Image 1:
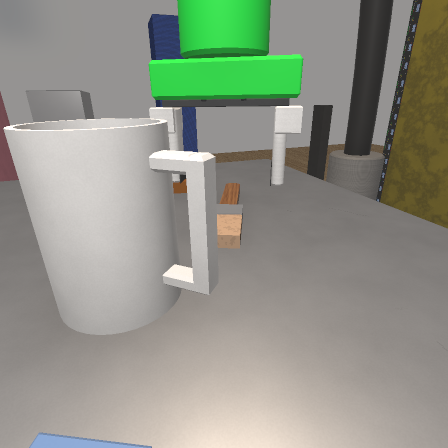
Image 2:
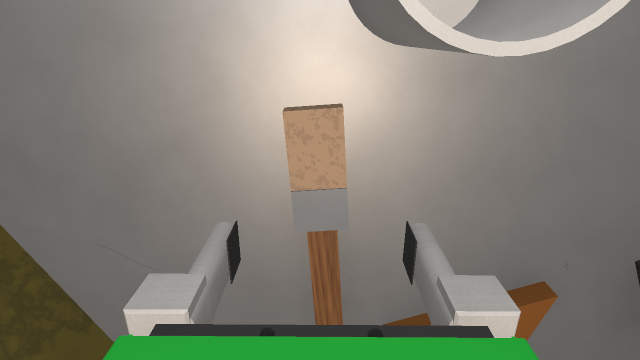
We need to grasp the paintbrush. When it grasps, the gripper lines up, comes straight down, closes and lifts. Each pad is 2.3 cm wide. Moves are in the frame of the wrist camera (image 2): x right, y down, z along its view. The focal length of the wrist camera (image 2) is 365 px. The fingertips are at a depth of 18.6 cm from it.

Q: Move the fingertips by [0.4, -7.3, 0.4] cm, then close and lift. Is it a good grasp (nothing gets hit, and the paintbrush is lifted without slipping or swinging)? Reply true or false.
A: true

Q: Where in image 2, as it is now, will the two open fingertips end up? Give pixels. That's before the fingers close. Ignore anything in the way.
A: [248, 99] and [410, 100]

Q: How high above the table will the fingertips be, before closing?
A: 0.9 cm
